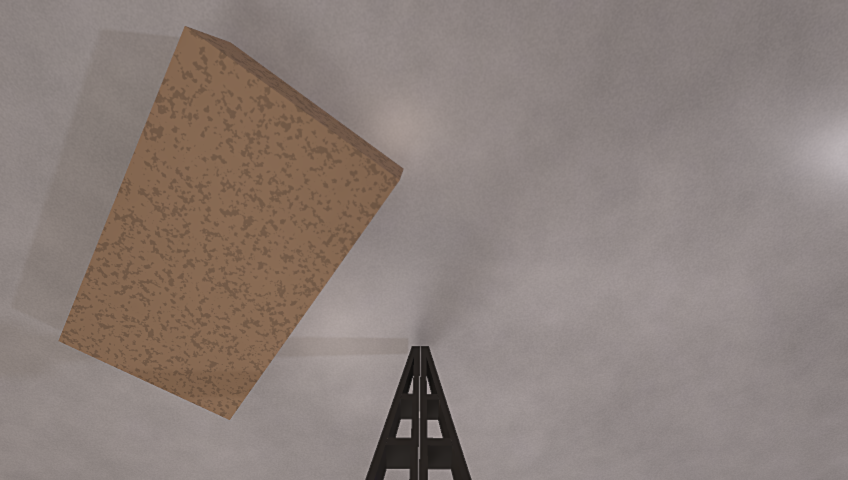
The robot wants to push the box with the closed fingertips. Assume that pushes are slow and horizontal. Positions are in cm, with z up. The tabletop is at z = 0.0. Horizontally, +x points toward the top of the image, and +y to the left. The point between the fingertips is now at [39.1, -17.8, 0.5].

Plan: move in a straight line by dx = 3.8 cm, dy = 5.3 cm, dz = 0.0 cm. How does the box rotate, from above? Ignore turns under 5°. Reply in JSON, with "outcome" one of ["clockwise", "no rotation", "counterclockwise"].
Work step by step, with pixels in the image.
The push goes from [420, 354] to [276, 271].
In the image, it goes mostly left.
The center of mass is at [230, 255]. Projected to the push's height, it's at [238, 249].
The push's line passes through the center of mass.
Pushing left, through the center of mass, slides it with almost no turn.
Answer: {"outcome": "no rotation"}
